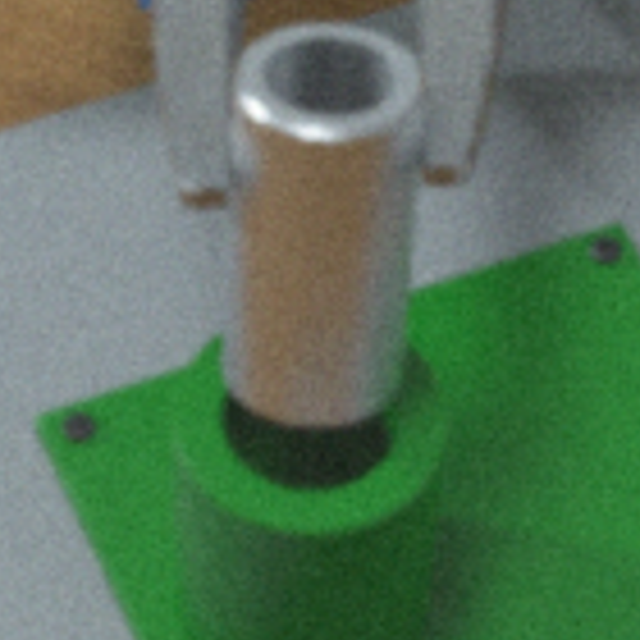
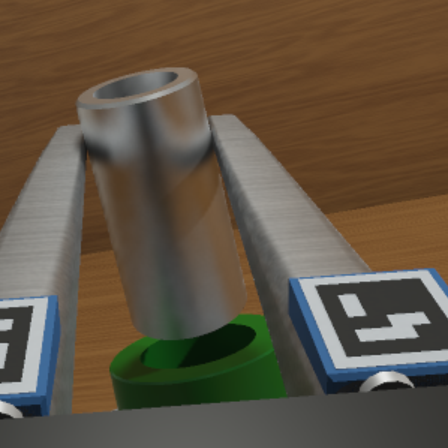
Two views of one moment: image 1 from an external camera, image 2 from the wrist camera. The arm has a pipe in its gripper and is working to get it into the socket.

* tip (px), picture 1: (312, 366)
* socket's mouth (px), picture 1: (310, 416)
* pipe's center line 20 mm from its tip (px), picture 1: (319, 254)
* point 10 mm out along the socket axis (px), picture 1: (312, 375)
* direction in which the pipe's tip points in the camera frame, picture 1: [-0.06, 0.72, 0.69]
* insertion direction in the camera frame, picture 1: [-0.05, 0.52, 0.85]
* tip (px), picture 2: (188, 304)
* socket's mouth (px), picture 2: (197, 344)
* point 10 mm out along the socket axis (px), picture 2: (187, 298)
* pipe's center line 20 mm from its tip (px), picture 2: (167, 218)
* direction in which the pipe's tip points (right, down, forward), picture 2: [0.23, 0.96, 0.18]
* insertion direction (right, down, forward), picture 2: [0.22, 0.97, -0.08]
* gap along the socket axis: 9 mm
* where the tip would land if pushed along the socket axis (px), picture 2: (198, 347)
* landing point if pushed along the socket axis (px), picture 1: (310, 404)
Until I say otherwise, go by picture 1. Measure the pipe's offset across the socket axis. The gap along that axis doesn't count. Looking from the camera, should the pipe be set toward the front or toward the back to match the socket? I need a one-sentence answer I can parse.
It should be set toward the front.
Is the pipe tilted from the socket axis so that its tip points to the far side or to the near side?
near side
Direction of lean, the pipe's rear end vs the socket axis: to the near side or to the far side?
far side
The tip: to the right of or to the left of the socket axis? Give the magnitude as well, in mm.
0 mm
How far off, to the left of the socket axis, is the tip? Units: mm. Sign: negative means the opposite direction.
0
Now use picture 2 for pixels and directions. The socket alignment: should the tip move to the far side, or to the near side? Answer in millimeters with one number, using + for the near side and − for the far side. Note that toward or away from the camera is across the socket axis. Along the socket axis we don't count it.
-2
